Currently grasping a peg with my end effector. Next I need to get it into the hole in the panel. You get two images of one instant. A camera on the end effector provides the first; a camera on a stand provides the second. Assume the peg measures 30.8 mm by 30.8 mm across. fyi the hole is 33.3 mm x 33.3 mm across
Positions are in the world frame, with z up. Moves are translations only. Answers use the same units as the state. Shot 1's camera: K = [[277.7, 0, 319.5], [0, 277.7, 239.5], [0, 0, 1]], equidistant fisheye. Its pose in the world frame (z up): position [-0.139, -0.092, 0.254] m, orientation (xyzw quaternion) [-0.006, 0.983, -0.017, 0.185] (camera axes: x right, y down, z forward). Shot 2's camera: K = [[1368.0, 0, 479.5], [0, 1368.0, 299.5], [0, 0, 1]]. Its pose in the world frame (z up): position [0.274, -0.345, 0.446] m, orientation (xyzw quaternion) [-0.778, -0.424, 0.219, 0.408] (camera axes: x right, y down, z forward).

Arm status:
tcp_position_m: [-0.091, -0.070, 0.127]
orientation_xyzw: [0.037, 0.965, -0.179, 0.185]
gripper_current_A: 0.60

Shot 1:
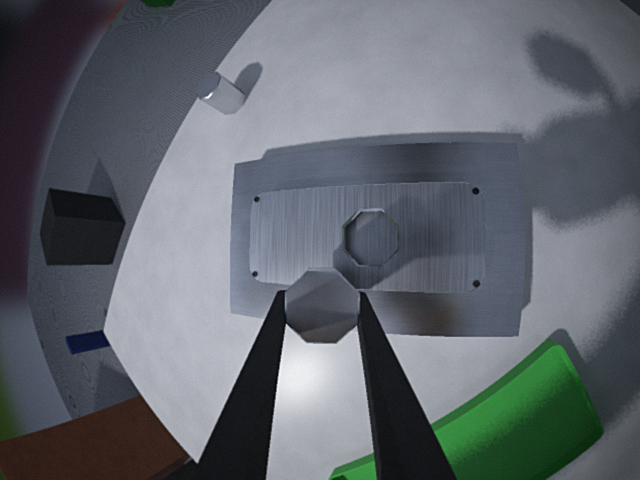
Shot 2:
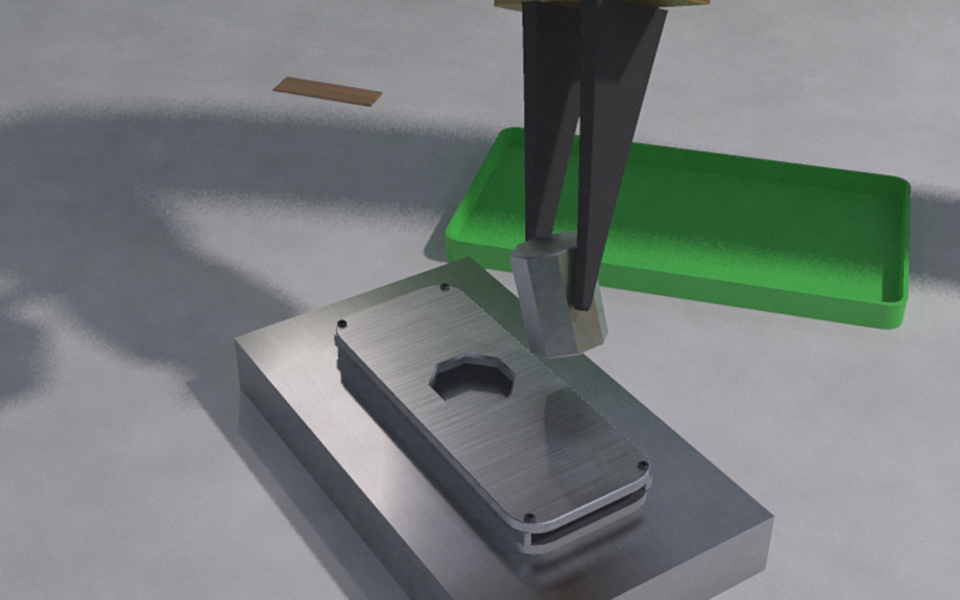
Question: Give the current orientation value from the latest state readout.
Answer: [0.037, 0.965, -0.179, 0.185]

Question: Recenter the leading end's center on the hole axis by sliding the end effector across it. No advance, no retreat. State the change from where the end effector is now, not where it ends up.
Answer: [-0.023, -0.033, 0.000]
